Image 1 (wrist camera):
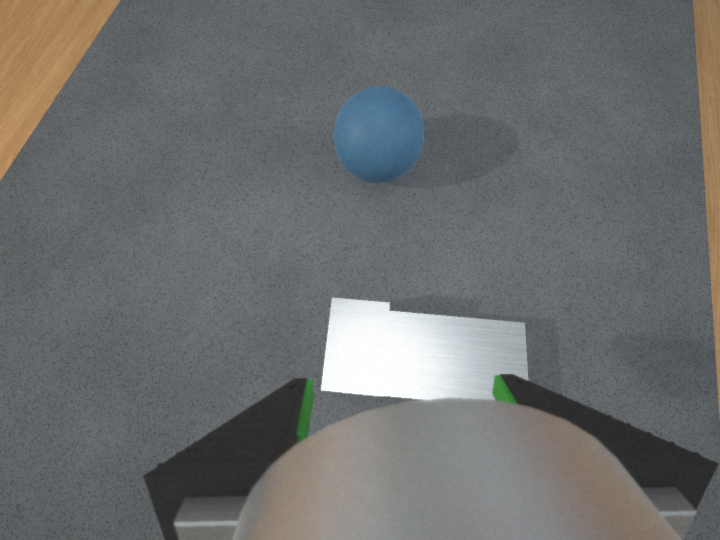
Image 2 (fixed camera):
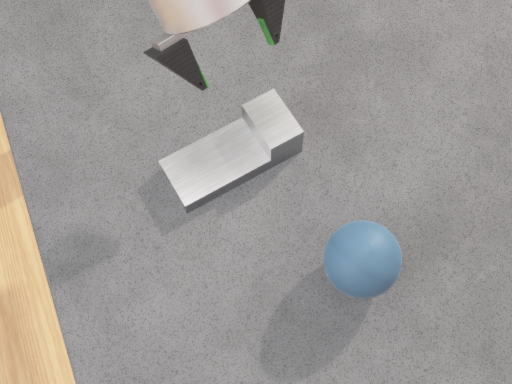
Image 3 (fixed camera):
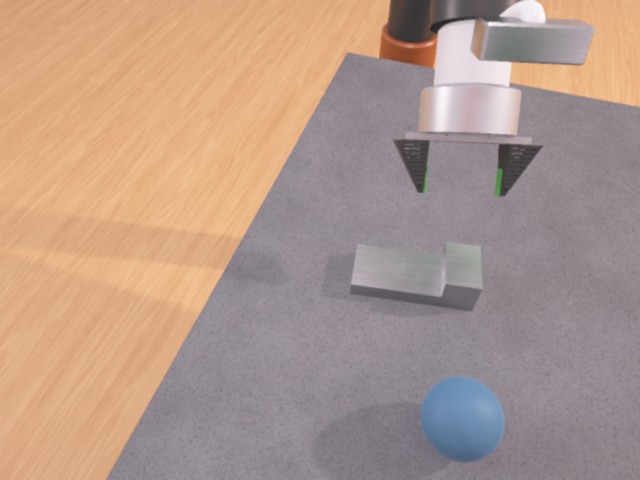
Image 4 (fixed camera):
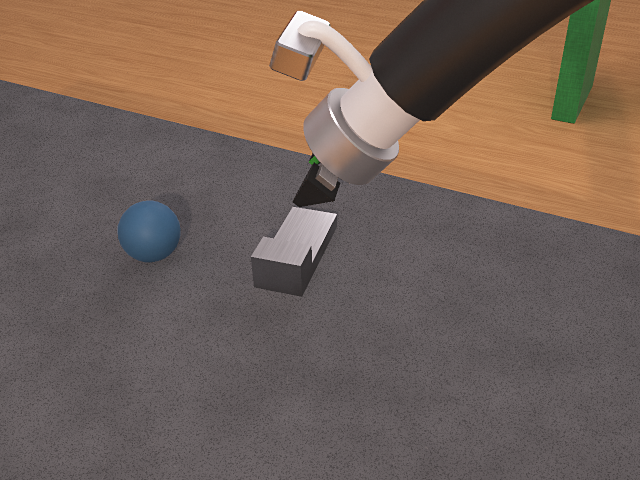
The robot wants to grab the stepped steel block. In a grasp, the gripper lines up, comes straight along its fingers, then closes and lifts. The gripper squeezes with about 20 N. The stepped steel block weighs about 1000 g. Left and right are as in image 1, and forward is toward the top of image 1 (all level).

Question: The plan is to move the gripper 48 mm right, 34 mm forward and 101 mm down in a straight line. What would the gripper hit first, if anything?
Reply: The stepped steel block
